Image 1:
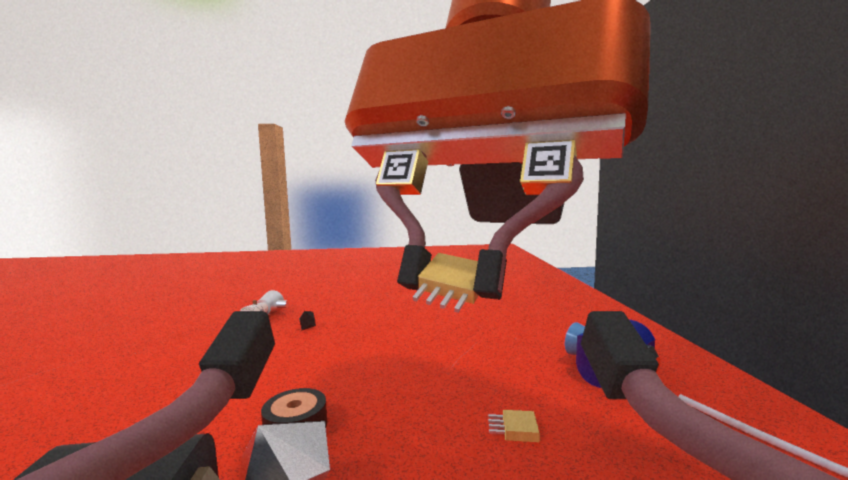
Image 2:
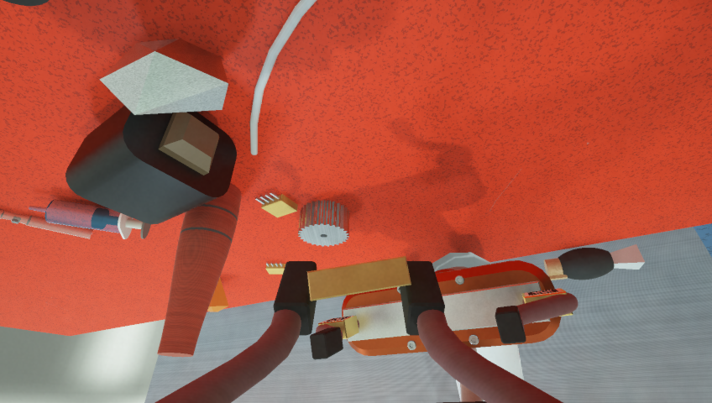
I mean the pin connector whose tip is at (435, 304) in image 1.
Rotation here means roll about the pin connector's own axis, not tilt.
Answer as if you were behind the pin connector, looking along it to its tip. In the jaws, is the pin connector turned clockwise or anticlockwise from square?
Anticlockwise
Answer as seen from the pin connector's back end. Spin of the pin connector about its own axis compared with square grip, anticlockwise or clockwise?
Anticlockwise
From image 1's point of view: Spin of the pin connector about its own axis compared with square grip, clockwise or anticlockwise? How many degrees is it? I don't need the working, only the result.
9 deg clockwise
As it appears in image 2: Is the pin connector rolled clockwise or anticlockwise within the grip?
Anticlockwise
